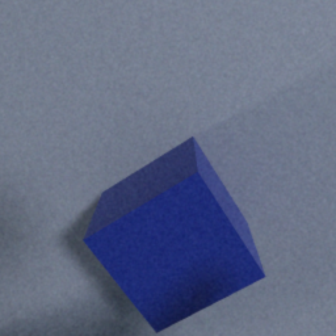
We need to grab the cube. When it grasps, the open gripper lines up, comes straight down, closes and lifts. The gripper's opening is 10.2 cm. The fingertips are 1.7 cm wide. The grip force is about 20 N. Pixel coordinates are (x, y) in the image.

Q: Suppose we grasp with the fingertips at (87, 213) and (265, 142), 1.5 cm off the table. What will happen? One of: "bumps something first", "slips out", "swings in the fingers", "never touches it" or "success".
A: success
